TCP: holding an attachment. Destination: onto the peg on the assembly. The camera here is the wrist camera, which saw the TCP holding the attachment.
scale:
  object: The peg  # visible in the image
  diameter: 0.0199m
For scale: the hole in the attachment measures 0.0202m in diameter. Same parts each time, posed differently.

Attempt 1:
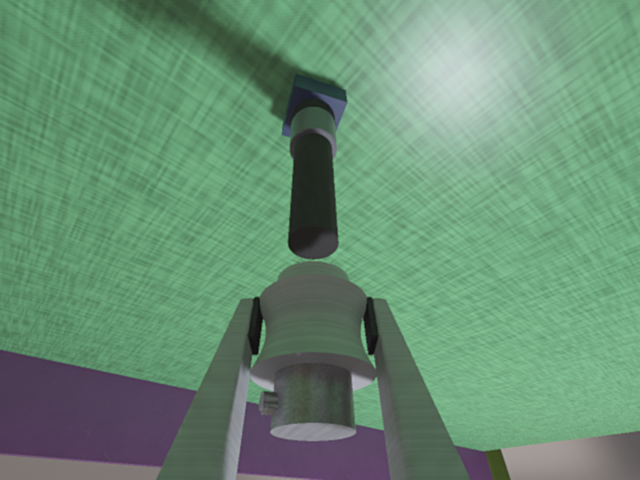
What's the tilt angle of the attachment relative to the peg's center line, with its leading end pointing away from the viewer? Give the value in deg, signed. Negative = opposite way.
0.0

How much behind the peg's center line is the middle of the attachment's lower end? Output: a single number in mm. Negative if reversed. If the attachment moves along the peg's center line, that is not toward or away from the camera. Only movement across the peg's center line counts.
0.0

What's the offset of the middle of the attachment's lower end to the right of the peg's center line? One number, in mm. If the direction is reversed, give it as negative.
0.0

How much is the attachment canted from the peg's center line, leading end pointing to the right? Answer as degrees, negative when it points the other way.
0.0
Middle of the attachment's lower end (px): [313, 282]
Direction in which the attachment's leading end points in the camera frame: [0.00, -0.76, 0.65]

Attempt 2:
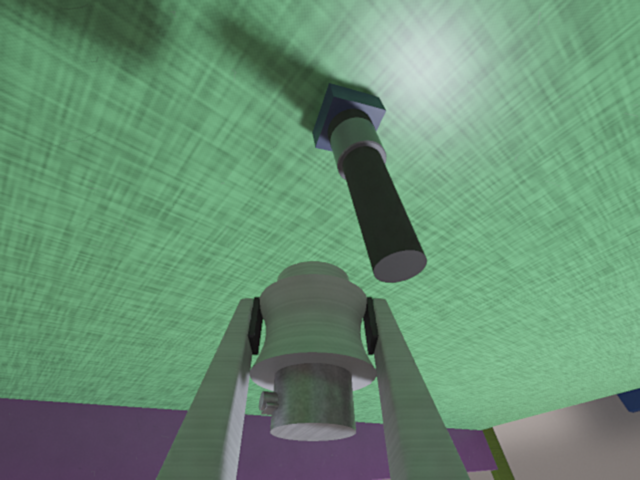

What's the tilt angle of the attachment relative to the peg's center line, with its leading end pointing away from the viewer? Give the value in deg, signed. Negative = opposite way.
1.9

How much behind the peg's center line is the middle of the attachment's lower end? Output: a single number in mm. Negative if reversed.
-8.0

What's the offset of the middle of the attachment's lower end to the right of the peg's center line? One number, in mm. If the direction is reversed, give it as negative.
-31.3

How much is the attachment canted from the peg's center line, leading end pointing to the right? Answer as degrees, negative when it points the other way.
6.6
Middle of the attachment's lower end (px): [313, 282]
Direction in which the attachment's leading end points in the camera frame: [0.00, -0.76, 0.65]

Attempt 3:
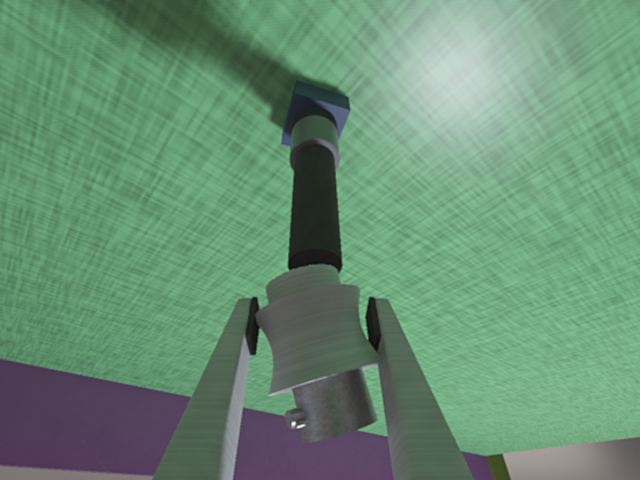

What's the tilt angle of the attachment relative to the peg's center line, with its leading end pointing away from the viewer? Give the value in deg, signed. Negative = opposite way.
-15.0

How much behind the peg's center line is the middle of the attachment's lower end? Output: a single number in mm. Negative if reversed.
-0.6

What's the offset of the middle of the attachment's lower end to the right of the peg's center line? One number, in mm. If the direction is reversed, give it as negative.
-4.7

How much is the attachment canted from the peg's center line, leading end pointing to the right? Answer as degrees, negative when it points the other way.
-15.1
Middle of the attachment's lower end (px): [301, 280]
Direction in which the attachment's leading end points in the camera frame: [-0.26, -0.87, 0.42]

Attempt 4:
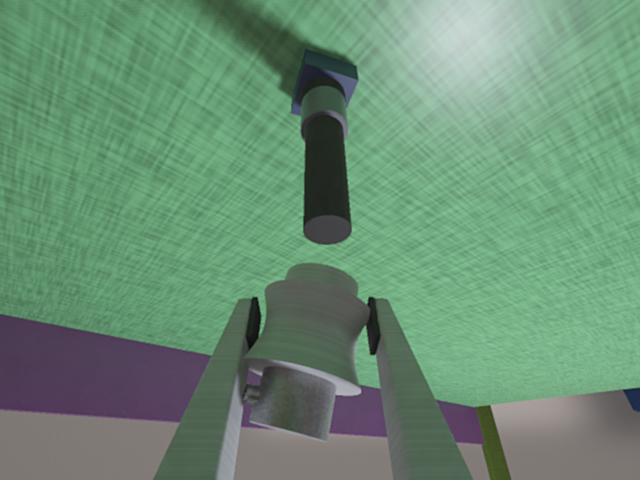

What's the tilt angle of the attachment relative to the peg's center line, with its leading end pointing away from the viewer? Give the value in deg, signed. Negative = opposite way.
-1.3

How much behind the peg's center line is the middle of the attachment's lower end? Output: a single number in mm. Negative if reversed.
-4.7

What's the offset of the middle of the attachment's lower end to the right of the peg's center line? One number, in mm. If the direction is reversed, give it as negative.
-2.4

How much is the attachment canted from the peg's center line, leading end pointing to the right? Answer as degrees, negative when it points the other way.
12.7
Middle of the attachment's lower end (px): [322, 281]
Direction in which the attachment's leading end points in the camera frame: [0.22, -0.82, 0.53]

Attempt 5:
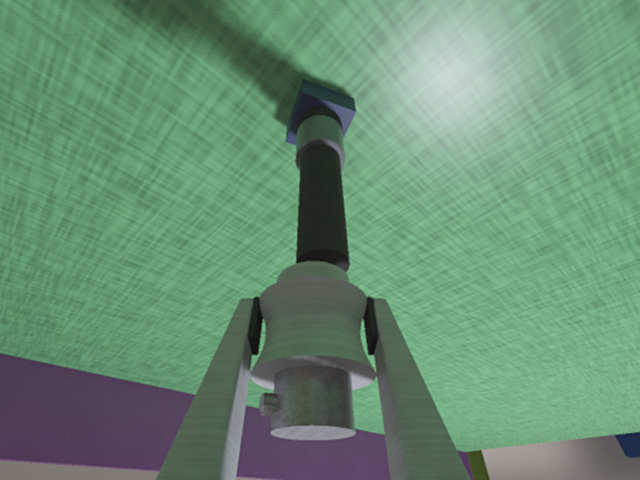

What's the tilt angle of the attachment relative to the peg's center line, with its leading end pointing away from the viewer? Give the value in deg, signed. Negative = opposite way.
-1.2

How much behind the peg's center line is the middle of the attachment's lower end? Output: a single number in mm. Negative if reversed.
-0.4

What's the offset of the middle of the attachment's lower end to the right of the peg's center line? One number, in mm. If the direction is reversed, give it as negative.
-3.5

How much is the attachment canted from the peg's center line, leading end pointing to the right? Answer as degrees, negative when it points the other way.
0.1
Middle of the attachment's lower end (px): [313, 282]
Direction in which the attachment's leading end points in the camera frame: [0.00, -0.78, 0.63]

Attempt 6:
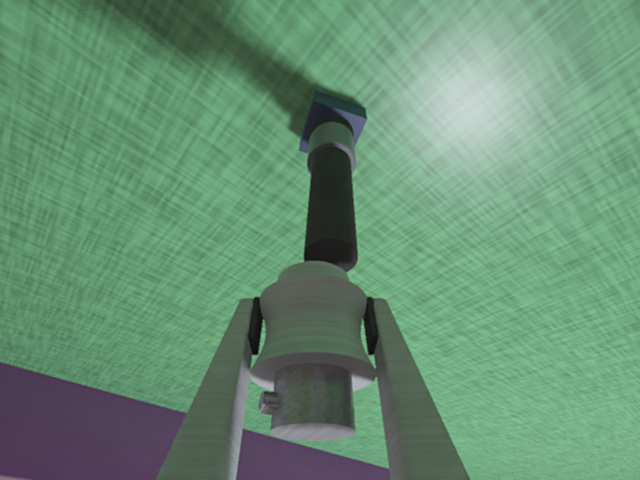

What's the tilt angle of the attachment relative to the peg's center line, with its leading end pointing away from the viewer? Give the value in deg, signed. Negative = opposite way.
-4.5

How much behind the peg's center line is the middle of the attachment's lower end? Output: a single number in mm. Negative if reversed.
3.4

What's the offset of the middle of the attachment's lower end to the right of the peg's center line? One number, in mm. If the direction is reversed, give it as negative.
-6.0

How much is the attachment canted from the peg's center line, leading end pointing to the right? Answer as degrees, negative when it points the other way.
-2.5
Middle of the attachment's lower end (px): [313, 282]
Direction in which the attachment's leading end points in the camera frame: [0.00, -0.76, 0.65]

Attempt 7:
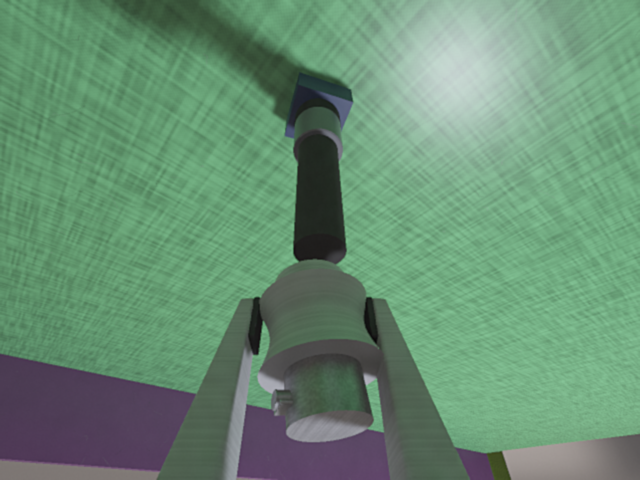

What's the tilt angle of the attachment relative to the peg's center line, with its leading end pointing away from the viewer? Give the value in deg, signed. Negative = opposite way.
5.9

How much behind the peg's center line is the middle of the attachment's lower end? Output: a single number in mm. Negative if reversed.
4.1

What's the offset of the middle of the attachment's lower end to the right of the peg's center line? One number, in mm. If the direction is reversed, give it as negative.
-3.4

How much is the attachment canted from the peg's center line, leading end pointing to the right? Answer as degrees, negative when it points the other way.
-6.6
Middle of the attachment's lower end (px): [310, 284]
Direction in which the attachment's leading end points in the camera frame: [-0.11, -0.68, 0.72]

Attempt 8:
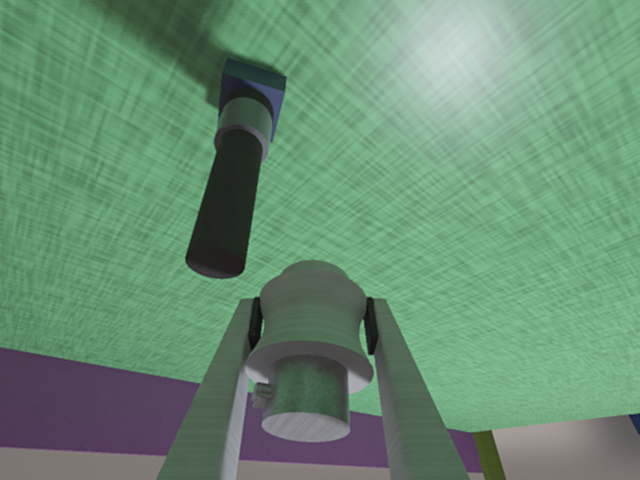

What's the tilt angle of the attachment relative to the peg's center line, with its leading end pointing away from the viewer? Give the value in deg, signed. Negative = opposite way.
8.4

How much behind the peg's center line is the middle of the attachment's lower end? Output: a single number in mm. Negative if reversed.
2.6

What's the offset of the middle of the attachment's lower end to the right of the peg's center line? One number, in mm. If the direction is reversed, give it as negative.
34.3

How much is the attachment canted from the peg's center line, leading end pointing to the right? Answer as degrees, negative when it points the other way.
4.2
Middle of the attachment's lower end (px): [314, 284]
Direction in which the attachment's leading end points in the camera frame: [0.05, -0.69, 0.72]
